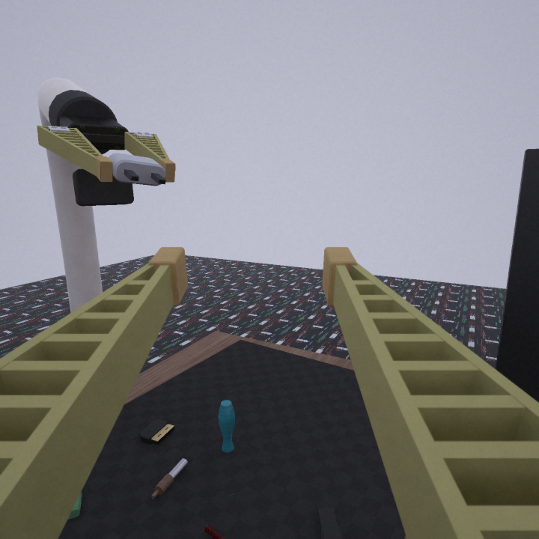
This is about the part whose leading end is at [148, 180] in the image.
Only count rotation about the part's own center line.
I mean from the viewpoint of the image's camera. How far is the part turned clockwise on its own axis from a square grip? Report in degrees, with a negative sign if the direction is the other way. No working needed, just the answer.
7
